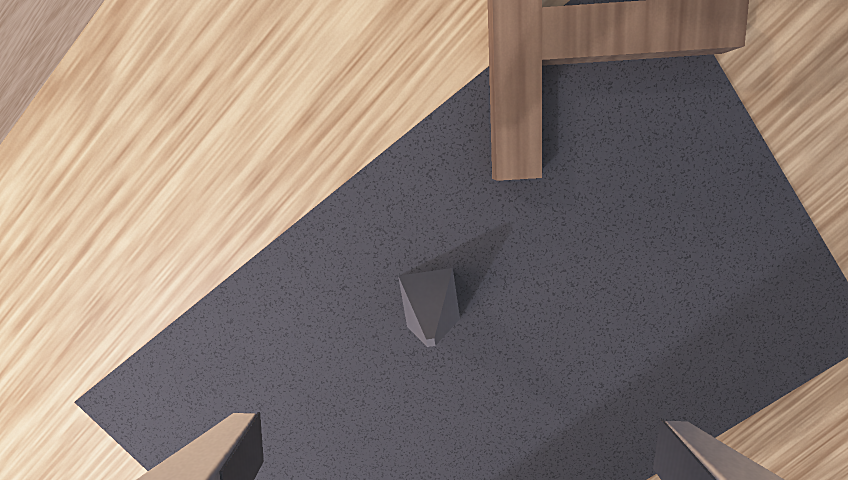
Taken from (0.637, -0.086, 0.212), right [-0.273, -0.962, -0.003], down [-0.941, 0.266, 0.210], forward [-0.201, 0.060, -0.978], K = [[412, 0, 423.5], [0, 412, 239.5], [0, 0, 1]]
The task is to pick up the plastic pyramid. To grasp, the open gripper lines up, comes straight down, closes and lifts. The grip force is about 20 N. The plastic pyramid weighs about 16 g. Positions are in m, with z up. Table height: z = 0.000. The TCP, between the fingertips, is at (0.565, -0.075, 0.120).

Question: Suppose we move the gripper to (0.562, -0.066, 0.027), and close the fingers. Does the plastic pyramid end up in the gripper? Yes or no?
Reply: Yes
